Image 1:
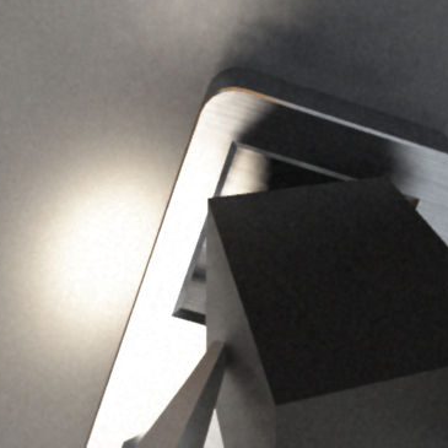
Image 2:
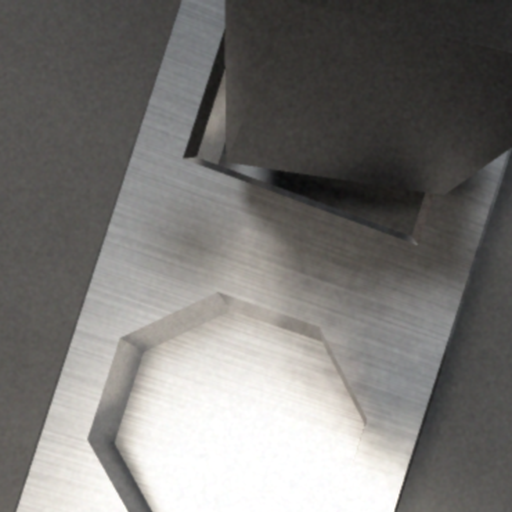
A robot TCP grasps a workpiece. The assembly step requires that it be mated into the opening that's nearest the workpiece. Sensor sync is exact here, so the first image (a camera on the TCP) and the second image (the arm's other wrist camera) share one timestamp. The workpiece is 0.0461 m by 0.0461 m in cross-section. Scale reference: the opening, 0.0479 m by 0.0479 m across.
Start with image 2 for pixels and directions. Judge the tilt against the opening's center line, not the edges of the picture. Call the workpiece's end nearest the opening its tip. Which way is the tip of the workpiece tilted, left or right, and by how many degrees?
Left, 15 degrees

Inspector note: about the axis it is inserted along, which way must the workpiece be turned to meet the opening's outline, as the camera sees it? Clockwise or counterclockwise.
clockwise

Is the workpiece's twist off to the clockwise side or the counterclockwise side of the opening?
counterclockwise

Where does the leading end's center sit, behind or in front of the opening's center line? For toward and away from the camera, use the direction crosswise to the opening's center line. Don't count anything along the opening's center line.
Behind

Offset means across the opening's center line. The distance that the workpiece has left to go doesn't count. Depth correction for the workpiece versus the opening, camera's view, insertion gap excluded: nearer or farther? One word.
nearer

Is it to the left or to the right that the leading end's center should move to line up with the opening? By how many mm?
Left, 0.4 mm

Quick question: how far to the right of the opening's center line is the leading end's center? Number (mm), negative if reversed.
0.4

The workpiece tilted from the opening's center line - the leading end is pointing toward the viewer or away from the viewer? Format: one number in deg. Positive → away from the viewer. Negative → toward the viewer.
4

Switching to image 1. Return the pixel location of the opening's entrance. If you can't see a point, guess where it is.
(294, 258)

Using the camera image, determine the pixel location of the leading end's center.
(297, 269)

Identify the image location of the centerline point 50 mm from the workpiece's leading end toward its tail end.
(373, 426)

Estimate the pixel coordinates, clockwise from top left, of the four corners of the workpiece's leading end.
(206, 197), (386, 175), (375, 330), (205, 364)

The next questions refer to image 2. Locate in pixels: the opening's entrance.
(339, 88)

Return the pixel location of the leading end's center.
(341, 63)

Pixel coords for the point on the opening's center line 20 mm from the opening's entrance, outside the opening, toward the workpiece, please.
(339, 35)

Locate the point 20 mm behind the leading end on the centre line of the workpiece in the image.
(370, 16)

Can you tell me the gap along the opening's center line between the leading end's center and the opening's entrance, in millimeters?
7.6 mm

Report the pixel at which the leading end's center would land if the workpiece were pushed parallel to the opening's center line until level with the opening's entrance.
(341, 82)

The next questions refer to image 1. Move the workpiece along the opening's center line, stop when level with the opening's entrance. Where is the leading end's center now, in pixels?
(296, 253)

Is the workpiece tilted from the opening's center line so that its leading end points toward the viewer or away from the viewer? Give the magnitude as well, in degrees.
Toward, 5°

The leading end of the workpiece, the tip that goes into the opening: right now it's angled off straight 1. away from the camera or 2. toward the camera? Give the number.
2
